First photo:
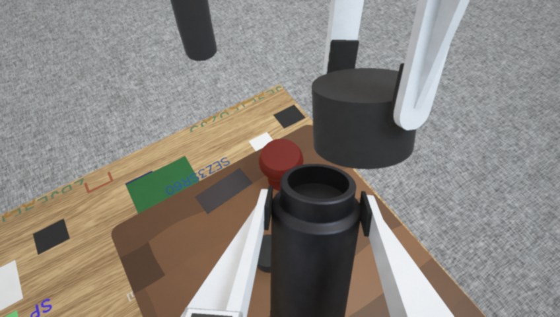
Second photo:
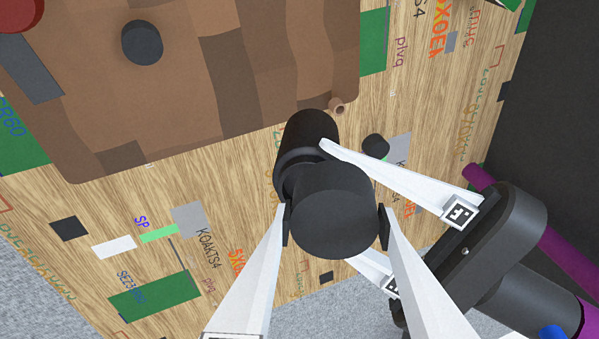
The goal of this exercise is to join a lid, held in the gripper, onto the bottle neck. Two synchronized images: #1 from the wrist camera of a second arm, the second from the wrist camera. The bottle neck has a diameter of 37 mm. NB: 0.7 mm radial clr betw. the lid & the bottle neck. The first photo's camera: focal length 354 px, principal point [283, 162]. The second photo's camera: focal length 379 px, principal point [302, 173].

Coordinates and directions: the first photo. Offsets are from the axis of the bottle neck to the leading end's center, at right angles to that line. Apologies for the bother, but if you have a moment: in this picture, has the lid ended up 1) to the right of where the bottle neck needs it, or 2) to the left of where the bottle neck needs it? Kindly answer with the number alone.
1
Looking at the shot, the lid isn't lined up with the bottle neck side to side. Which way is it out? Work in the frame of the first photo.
Right
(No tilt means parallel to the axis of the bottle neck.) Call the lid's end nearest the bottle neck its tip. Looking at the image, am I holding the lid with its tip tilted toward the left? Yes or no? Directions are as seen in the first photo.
No
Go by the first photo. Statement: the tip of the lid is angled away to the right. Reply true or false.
true
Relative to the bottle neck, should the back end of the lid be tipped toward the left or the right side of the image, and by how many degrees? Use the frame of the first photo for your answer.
Toward the right side, 5 degrees
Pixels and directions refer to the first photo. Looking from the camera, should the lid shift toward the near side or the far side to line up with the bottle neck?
Far side
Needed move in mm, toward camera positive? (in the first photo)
-5.5 mm
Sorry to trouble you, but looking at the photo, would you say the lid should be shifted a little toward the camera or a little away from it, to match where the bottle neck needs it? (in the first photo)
away
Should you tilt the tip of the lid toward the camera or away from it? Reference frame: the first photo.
toward
